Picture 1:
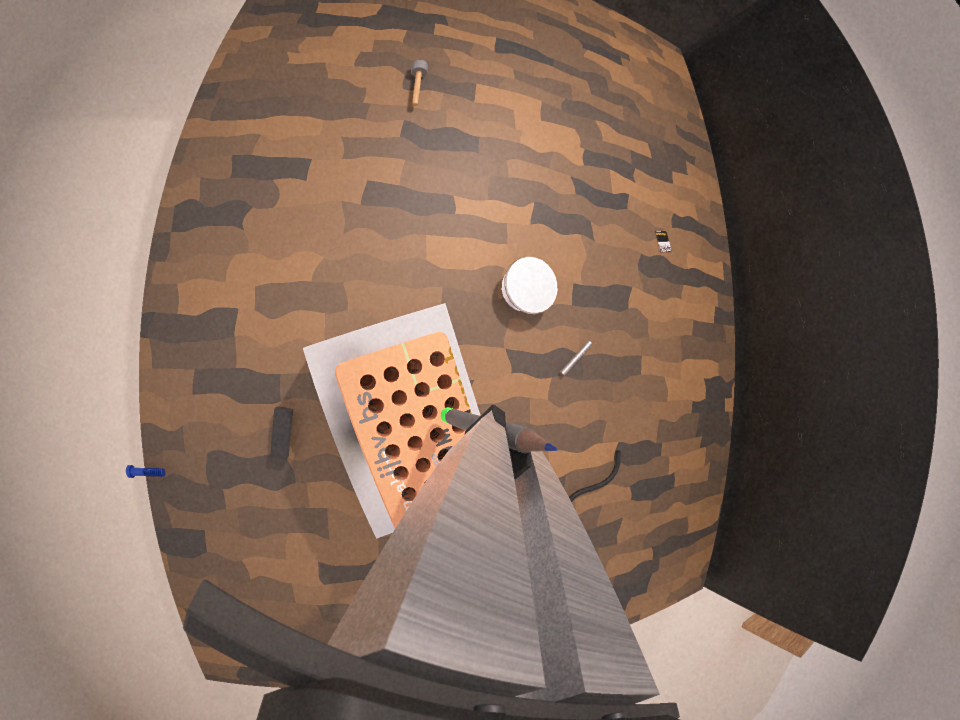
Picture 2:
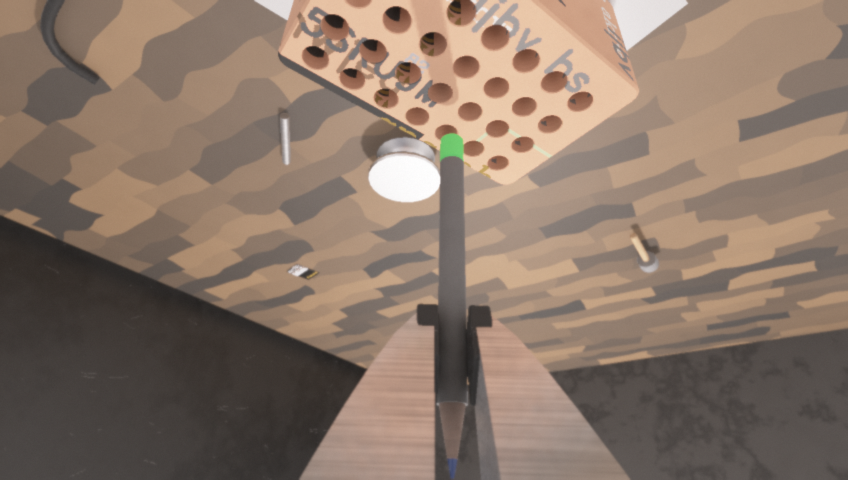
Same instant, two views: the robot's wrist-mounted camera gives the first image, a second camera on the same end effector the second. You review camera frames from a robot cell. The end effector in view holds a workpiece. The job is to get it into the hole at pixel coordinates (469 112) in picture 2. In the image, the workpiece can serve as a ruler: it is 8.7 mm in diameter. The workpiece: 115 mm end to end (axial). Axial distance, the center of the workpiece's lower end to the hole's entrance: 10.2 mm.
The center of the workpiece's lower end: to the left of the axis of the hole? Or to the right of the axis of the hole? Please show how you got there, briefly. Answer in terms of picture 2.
Leading end at (451, 139), hole at (469, 112)
Gap along the axis ≈ 10.2 mm
Pushed straight in, it lands at (451, 120)
Its miss has a component of 18.3 px left
Scale that way ≈ 2.6 px/mm
Offset = 18.3 / 2.6 = 7.0 mm
So: Left

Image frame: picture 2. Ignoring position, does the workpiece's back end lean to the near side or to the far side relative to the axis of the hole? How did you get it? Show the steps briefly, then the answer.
If it were straight, the workpiece would be seen about 46° from end-on
It's seen about 49° from end-on
Its back end leans 49 - 46 = 3° to the far side, so its leading end points to the near side
So: Far side

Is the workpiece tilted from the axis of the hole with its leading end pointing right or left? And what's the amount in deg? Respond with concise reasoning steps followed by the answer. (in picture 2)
Leading end at (451, 139)
50 mm back along its center line: (452, 256)
If it were straight, that would be at (452, 253)
The difference has a component of 0.6 px left
At about 3.09 px/mm, that's 0.6 / 3.09 = 0.2 mm
Its back end leans asin(0.2 / 50) = 0° that way
So: 0°

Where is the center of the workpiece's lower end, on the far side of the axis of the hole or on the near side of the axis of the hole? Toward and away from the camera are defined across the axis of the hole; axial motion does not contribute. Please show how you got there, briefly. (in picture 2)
Picture 2: leading end at (451, 139), hole at (469, 112)
Picture 1: leading end at (447, 415), hole at (429, 412)
Let g be the gap along the axis, d the offset away from picture 2's camera, and s the offset to the right in picture 2
s ≈ -7.0 mm
In picture 2 it looks 9.6 mm out along the axis: 0.68 g + 0.73 d + 0.02 s = 9.6
In picture 1 it looks -4.2 mm across the axis (down is positive): -1.0 d + 0.05 s = -4.2
Solving: g = 10.2 mm, d = 3.8 mm
So: Far side

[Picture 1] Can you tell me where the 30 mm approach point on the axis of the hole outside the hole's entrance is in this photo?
(441, 420)

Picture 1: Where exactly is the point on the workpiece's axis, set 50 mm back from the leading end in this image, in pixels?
(477, 425)

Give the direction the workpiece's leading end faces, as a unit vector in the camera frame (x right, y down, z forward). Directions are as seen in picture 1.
[-0.35, 0.04, 0.94]

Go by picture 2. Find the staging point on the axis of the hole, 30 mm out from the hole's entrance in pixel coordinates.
(471, 172)

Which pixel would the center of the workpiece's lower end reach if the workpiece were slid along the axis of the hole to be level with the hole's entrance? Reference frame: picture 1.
(443, 412)
